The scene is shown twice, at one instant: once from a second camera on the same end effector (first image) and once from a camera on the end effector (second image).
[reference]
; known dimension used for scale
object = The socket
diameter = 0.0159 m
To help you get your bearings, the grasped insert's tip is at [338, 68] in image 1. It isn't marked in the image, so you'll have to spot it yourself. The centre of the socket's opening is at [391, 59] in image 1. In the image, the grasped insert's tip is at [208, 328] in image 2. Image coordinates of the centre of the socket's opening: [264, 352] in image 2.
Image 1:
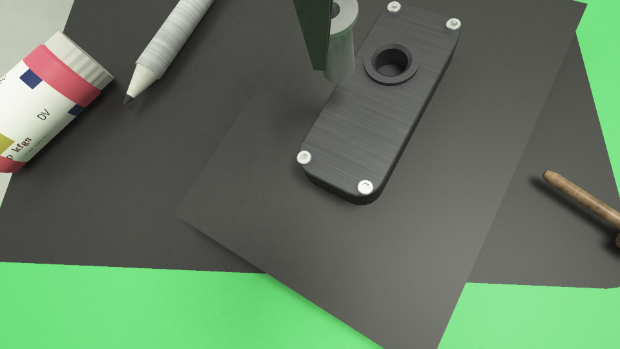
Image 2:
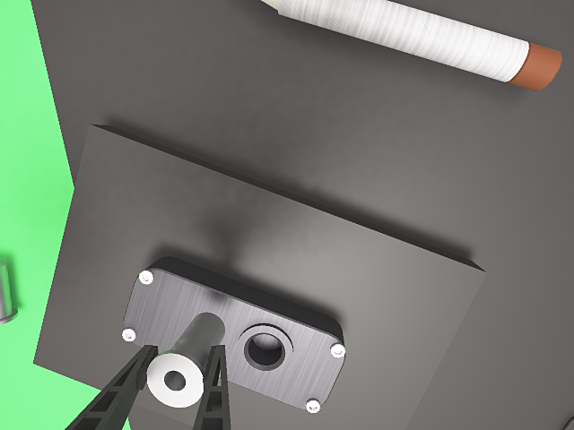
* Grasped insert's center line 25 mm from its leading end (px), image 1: [331, 25]
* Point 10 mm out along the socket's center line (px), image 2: [261, 365]
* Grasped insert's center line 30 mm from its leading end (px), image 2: [177, 376]
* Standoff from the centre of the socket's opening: 19.1 mm
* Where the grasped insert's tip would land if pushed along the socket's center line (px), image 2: [220, 307]
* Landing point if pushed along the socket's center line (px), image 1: [341, 93]
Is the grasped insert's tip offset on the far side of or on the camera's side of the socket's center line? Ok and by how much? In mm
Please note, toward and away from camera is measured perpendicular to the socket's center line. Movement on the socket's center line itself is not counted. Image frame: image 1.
Camera's side, 16.9 mm
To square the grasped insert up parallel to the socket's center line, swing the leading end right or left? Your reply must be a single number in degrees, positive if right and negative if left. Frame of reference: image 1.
0
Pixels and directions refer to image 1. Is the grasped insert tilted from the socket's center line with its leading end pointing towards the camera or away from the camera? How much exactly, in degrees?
Away, 3°
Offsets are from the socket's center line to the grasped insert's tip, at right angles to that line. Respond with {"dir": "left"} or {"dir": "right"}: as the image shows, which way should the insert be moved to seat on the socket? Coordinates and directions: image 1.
{"dir": "right"}
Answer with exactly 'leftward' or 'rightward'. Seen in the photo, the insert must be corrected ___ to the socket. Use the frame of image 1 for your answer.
rightward
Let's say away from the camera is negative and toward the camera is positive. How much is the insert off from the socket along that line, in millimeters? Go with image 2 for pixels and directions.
+13.2 mm
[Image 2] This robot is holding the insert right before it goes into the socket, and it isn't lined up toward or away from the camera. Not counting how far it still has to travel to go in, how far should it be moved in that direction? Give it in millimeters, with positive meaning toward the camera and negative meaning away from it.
-13.2 mm
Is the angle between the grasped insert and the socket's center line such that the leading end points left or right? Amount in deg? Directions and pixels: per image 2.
Right, 2°
